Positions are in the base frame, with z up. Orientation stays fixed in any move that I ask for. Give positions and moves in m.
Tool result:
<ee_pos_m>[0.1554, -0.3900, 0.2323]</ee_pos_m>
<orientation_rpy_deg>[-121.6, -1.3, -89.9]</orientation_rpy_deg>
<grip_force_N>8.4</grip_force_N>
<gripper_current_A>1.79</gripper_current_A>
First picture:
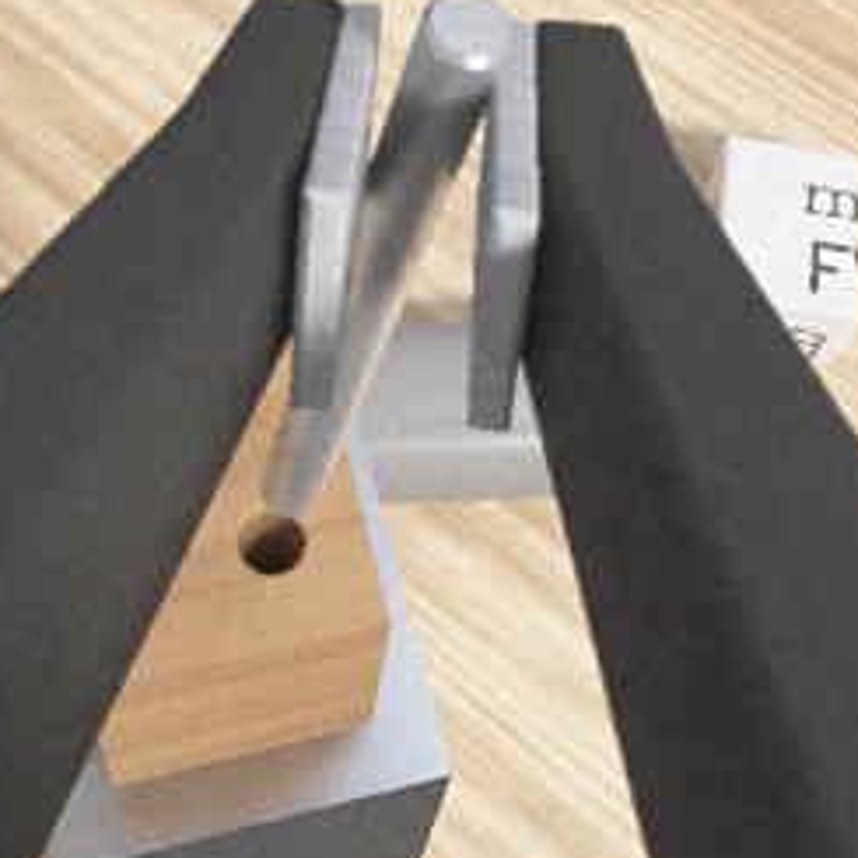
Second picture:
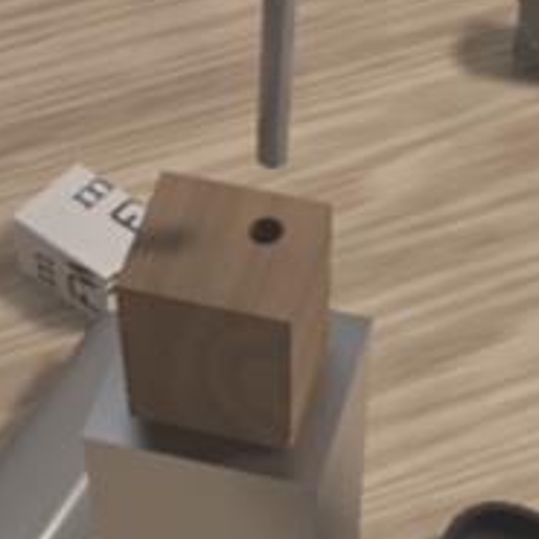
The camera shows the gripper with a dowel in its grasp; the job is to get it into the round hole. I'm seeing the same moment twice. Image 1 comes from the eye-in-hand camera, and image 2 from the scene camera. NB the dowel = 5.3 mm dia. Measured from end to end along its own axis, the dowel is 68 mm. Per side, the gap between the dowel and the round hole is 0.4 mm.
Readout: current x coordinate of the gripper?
0.1554 m

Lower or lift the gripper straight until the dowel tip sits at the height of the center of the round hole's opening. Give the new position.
[0.1554, -0.3900, 0.2176]

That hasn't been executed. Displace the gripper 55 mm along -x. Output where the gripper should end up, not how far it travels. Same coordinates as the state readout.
[0.1004, -0.3900, 0.2323]
